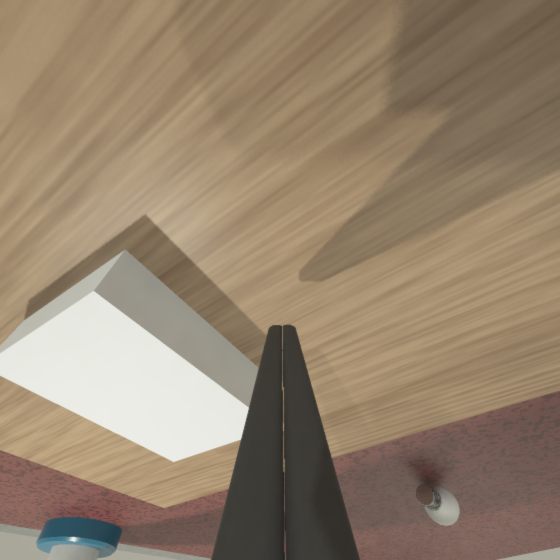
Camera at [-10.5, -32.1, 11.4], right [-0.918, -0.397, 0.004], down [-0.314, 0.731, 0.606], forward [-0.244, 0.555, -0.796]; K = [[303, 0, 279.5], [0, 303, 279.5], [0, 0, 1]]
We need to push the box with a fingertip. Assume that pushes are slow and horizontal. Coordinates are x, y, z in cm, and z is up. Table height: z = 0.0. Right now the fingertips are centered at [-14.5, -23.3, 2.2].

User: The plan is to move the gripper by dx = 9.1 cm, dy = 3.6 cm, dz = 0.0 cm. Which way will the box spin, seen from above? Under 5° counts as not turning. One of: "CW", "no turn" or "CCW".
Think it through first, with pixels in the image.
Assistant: The push goes from [282, 328] to [53, 323].
In the image, it goes mostly left.
The center of mass is at [154, 376]. Projected to the push's height, it's at [149, 388].
The push's line passes above the center of mass.
Pushing left, above the center of mass, turns it counterclockwise.
Answer: CCW

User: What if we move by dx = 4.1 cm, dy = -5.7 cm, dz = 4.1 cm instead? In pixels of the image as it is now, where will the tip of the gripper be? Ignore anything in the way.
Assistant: [205, 232]

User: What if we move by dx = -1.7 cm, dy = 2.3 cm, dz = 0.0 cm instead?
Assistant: [294, 368]
